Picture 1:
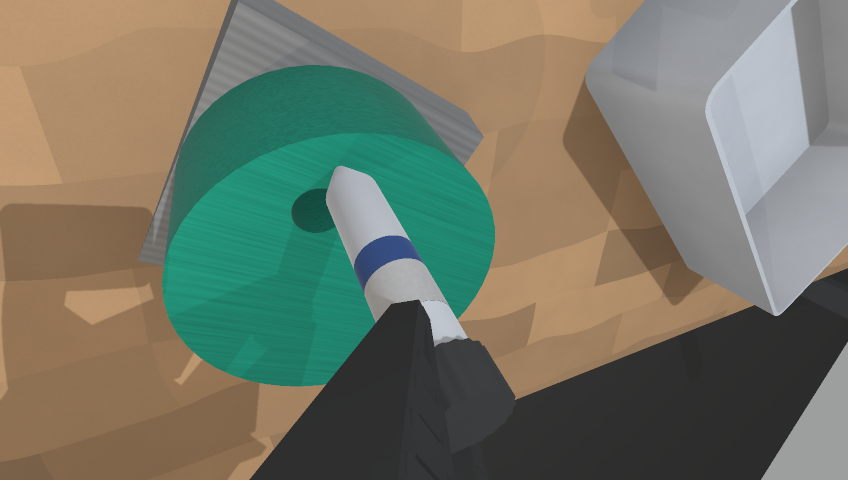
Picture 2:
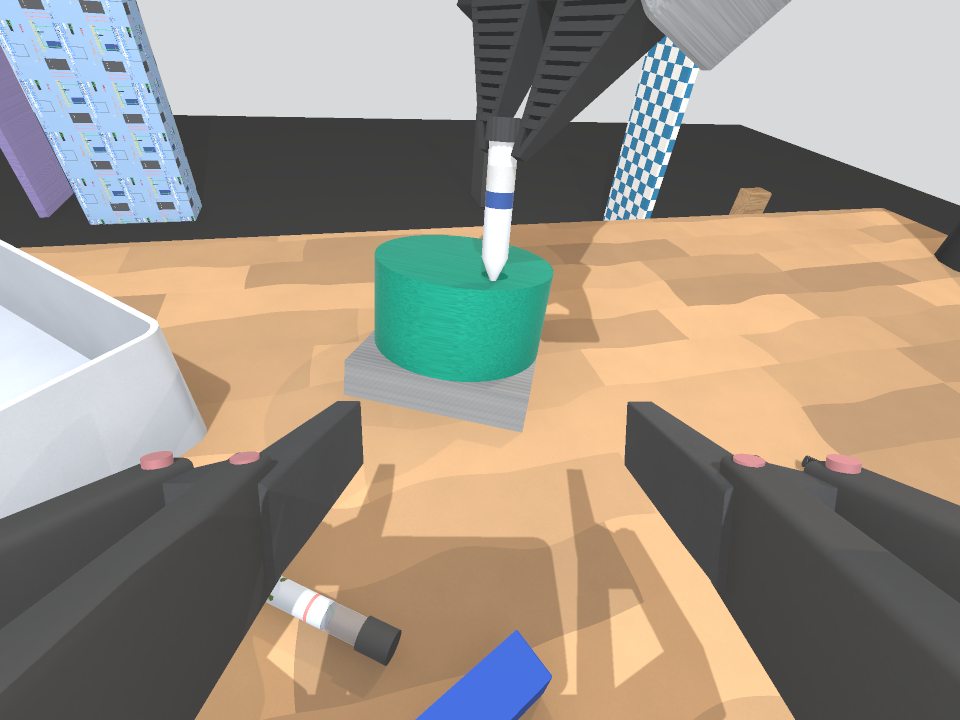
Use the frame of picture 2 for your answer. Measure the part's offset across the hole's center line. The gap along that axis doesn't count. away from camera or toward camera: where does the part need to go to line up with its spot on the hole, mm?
away from camera, 12.5 mm

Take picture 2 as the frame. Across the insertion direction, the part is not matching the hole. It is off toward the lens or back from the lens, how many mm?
Toward the lens, 12.5 mm.

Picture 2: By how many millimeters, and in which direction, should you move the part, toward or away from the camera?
12.5 mm away from the camera

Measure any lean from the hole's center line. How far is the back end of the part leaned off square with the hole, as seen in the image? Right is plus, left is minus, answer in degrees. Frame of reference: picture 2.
-3°

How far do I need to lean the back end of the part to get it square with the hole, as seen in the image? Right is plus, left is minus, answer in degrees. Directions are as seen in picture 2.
3°

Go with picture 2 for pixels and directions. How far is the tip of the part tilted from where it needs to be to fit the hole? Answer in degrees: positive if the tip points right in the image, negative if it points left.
+3°
